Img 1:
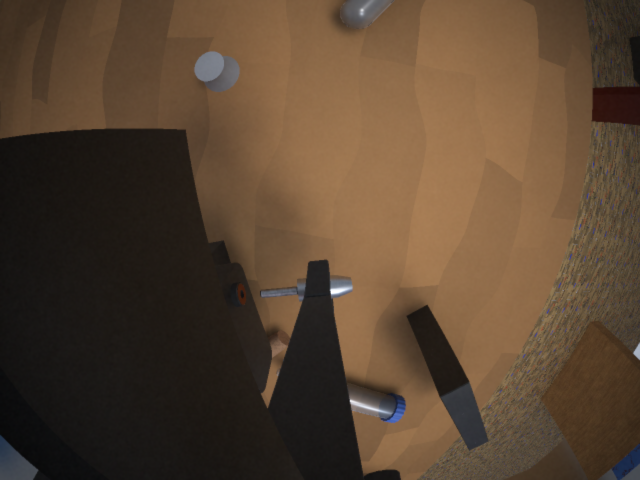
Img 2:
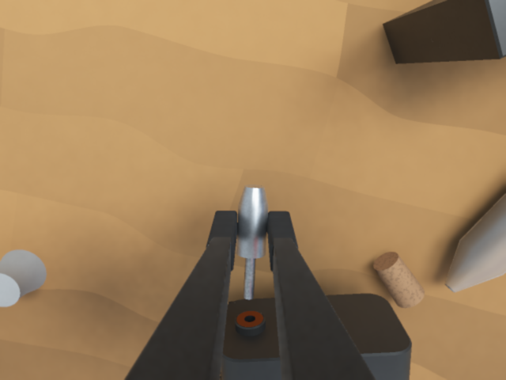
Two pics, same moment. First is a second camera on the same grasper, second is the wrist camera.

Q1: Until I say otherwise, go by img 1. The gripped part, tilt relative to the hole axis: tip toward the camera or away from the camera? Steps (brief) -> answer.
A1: If it were straight, the gripped part would be seen about 71° from end-on
It's seen about 79° from end-on
Its back end leans 79 - 71 = 8° away from the camera, so its tip points toward the camera
Final answer: toward
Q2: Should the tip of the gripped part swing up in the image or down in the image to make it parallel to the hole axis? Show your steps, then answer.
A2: Tip at [260, 293]
30 mm back along its center line: [323, 287]
If it were straight, that would be at [323, 284]
The difference has a component of 3.0 px down in the image
At about 2.16 px/mm, that's 3.0 / 2.16 = 1.4 mm
Its back end leans asin(1.4 / 30) = 3° that way, so its tip points up in the image
Final answer: down
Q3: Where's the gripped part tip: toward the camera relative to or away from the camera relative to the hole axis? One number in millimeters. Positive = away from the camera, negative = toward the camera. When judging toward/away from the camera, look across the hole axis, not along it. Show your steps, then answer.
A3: Img 1: tip at [260, 293], hole at [241, 294]
Img 2: tip at [248, 298], hole at [249, 318]
Let g be the gap along the axis, d the offset away from img 1's camera, and s the offset downward in img 1
s ≈ 1.0 mm
In img 1 it looks 8.8 mm out along the axis: 0.92 g + 0.39 d = 8.8
In img 2 it looks 0.0 mm across the axis (right is positive): 0.53 d + 0.85 s = 0.0
Solving: g = 10.2 mm, d = -1.6 mm
Final answer: -1.6
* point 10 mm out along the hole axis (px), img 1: [260, 291]
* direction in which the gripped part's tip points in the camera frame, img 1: [-0.99, 0.10, -0.05]
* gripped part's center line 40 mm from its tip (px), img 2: [253, 194]
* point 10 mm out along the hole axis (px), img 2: [248, 296]
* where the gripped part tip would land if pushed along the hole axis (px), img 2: [250, 321]
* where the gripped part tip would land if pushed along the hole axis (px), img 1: [241, 296]
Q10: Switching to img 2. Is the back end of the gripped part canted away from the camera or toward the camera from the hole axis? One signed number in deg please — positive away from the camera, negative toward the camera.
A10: 5
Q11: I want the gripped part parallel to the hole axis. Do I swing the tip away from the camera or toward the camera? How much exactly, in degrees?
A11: away, 5°
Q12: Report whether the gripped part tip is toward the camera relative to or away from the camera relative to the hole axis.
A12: toward
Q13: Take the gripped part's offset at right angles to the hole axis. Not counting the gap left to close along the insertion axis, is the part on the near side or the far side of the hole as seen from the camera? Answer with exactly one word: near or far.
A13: near
